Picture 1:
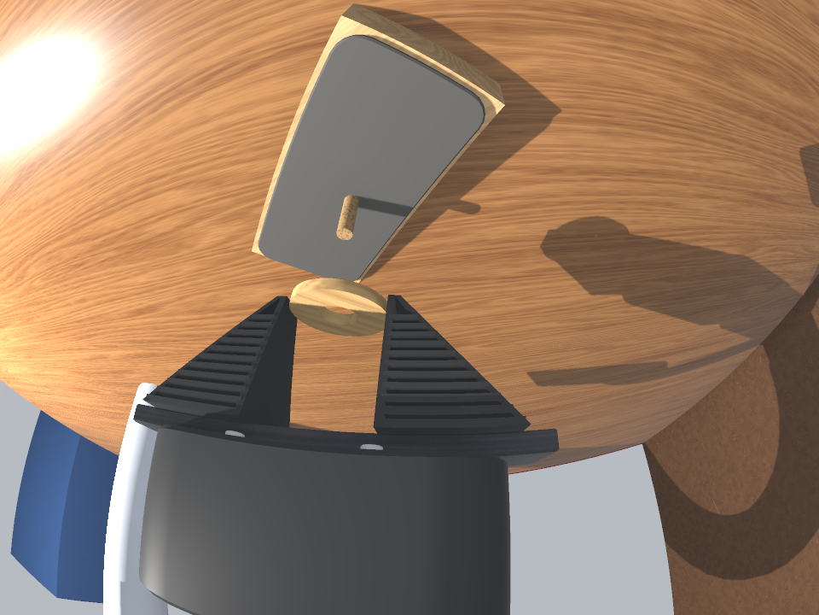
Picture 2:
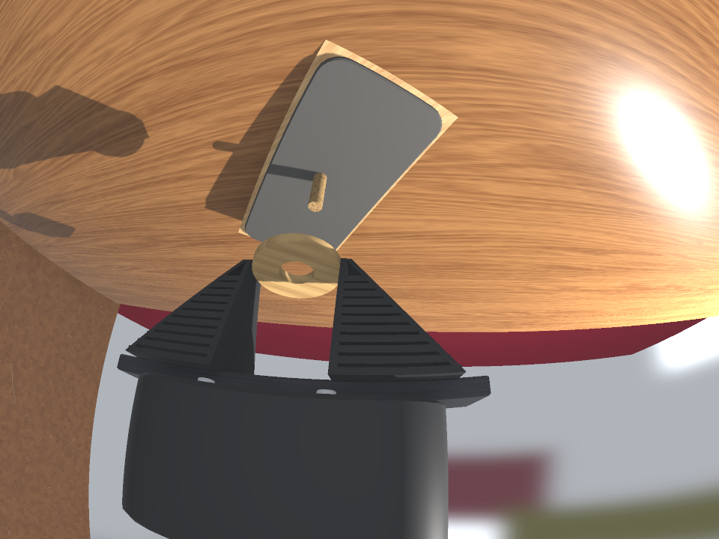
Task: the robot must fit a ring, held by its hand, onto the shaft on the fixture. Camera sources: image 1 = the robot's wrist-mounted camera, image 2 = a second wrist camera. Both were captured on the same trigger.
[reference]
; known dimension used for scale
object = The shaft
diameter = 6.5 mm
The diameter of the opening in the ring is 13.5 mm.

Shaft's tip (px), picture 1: [344, 234]
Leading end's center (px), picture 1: [340, 304]
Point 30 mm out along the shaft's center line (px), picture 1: [332, 296]
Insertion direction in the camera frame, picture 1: [0.02, -0.84, 0.54]
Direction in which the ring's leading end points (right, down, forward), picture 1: [0.08, -0.88, 0.47]
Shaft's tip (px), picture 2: [315, 206]
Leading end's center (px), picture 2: [297, 264]
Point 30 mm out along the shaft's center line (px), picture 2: [306, 261]
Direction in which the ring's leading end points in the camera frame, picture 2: [-0.04, -0.78, 0.62]
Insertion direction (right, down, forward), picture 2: [0.02, -0.83, 0.56]
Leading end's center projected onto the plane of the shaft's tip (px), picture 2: [308, 205]
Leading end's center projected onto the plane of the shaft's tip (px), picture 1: [352, 236]

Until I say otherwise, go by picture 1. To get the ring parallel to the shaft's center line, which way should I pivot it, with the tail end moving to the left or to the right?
Right

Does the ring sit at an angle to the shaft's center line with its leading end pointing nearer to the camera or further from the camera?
Nearer

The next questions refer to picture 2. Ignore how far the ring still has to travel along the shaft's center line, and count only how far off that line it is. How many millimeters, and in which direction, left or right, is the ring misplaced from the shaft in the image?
3.2 mm, left

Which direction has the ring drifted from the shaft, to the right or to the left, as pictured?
It has drifted to the left.

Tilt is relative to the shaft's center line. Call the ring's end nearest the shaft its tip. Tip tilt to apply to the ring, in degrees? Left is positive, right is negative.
-2.0°

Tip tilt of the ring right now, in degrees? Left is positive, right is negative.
+2.0°
